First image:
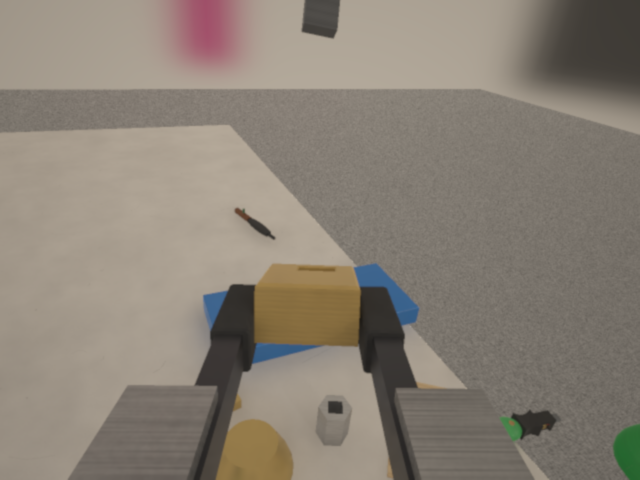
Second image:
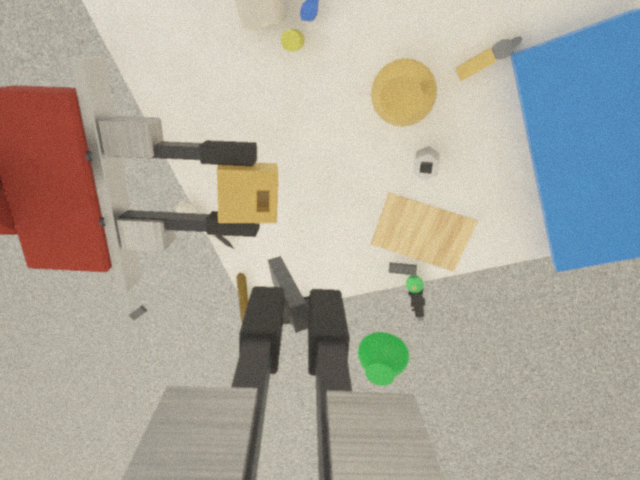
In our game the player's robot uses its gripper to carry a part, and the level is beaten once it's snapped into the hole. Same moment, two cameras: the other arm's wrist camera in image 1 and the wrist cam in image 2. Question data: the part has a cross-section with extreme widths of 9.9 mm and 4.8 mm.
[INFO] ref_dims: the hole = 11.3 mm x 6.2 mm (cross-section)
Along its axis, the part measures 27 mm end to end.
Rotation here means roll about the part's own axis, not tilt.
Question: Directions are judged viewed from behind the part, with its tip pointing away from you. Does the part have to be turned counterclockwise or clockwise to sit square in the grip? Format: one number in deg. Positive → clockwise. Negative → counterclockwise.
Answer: 11.3
